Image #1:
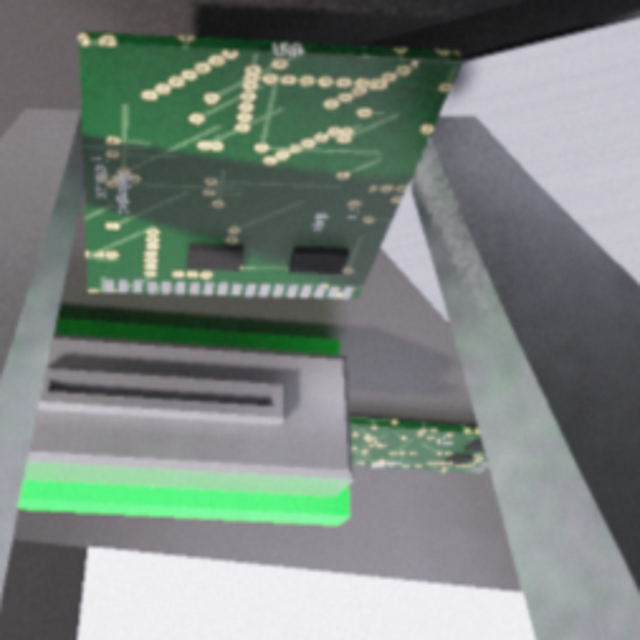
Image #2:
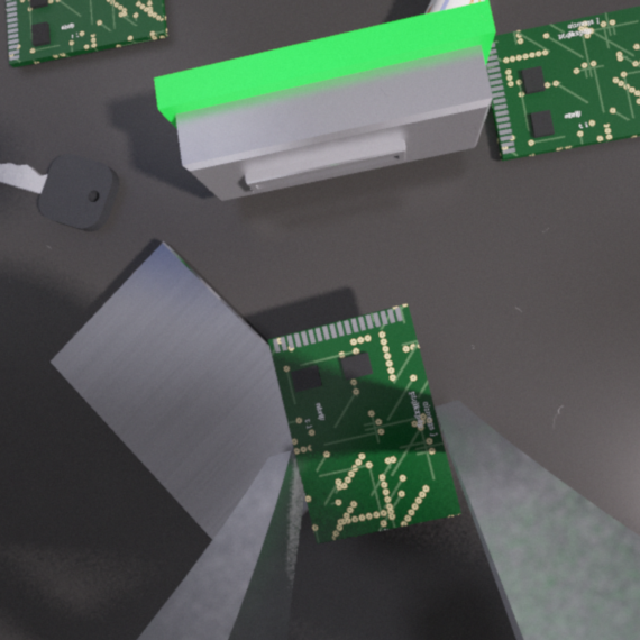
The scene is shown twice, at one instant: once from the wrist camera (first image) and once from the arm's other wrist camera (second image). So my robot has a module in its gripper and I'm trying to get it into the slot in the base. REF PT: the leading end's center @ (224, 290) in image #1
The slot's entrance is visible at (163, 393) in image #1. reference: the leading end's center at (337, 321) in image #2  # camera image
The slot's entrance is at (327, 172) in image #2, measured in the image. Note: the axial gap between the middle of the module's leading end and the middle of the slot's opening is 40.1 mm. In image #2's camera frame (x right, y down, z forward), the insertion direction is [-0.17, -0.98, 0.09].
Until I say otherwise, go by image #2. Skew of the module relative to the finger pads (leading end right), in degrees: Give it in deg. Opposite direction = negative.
+4
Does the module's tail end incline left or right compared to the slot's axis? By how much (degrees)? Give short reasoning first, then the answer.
Leading end at (337, 321)
50 mm back along its center line: (382, 505)
If it were straight, that would be at (369, 511)
The difference has a component of 14.4 px right
At about 3.85 px/mm, that's 14.4 / 3.85 = 3.7 mm
Its tail end leans asin(3.7 / 50) = 4° that way, so its leading end points left
Answer: 4° right
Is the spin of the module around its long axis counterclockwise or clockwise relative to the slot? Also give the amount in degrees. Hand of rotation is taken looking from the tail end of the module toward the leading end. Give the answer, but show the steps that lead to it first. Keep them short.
Across its leading end, its midline runs from (269, 339) to (407, 303)
Matched to the slot, that would run from (268, 339) to (407, 303)
So it's rolled about 1° counterclockwise
Answer: 1° counterclockwise
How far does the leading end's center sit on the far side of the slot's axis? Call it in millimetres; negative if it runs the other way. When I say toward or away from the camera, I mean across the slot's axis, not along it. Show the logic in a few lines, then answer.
Image #2: leading end at (337, 321), slot at (327, 172)
Image #1: leading end at (224, 290), slot at (163, 393)
Let g be the gap along the axis, d the offset away from image #2's camera, and s the offset to the right in image #2
s ≈ -4.0 mm
In image #2 it looks 36.7 mm out along the axis: 0.88 g + 0.48 d + 0.01 s = 36.7
In image #1 it looks 15.0 mm out along the axis: 0.28 g + 0.95 d - 0.17 s = 15.0
Solving: g = 40.0 mm, d = 3.3 mm
Answer: +3.3
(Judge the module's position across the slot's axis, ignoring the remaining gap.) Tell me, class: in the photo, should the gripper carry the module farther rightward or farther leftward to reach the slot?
It should carry it farther rightward.
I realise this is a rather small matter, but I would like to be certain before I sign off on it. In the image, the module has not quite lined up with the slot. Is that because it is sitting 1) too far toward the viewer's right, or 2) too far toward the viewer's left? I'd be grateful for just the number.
2
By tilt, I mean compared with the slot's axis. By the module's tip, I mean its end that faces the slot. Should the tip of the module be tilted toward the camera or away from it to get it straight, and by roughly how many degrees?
Away from the camera, 3°
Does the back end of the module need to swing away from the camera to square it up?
No
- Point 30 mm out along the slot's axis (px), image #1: (184, 333)
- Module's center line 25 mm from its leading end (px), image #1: (242, 202)
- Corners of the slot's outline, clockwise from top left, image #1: (49, 378), (274, 394), (274, 406), (47, 391)
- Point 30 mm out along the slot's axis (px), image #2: (345, 280)
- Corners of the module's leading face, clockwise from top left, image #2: (268, 339), (407, 303), (407, 303), (270, 339)
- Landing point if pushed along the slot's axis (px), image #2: (313, 180)
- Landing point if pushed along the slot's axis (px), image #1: (189, 376)
